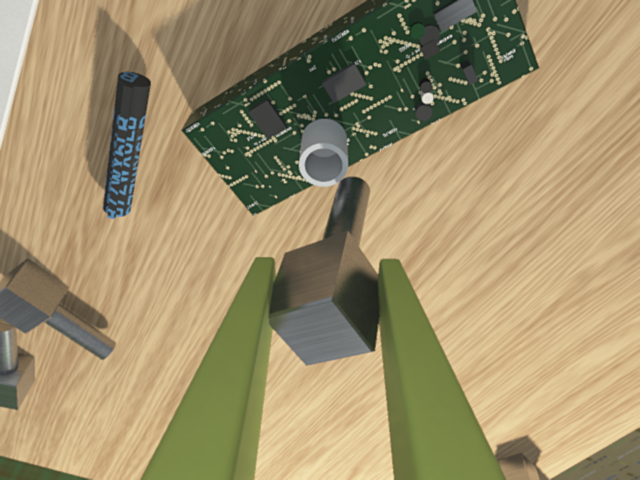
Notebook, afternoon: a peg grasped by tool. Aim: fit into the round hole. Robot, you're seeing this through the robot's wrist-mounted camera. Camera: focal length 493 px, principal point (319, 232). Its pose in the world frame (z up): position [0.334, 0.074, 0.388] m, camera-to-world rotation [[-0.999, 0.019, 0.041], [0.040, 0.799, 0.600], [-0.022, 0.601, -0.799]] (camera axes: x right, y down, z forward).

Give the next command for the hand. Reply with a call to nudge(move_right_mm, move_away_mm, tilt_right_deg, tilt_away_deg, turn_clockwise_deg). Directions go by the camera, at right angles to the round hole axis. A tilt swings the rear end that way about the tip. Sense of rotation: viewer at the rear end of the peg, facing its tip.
nudge(-8.5, -7.0, 10, -3, 0)

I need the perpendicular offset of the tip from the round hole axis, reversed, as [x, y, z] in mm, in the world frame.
[8.5, -7.0, 0.0]

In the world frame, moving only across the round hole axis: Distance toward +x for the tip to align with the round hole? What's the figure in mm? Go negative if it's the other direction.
8.5

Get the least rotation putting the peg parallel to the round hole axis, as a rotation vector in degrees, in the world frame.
[3, -10, 0]

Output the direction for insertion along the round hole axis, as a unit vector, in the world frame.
[0.00, 0.00, -1.00]

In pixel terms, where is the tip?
(353, 190)

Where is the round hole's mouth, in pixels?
(323, 165)

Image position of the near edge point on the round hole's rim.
(322, 148)

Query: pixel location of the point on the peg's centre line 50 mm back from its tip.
(320, 324)

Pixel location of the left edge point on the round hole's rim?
(304, 166)

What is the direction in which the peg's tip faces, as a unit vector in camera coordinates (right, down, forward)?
[0.19, -0.63, 0.75]

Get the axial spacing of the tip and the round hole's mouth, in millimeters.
2.5 mm

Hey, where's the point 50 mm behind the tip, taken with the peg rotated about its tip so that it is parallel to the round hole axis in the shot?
(361, 318)

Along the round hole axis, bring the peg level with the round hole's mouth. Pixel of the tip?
(353, 185)
